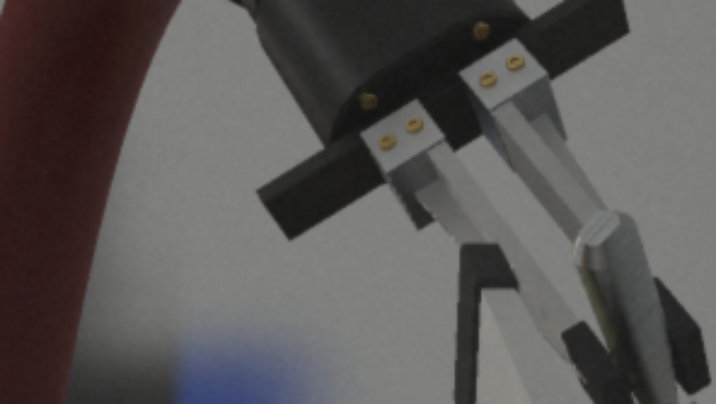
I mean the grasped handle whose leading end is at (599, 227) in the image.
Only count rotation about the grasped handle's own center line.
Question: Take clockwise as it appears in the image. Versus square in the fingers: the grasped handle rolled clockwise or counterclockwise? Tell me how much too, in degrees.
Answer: 18 deg counterclockwise
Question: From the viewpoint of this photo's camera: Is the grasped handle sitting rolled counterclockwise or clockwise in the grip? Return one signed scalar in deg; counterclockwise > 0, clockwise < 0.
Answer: 18
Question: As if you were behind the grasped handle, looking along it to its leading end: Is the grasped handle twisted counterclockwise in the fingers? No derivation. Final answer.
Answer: no
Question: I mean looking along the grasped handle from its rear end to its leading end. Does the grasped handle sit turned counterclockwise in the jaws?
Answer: no
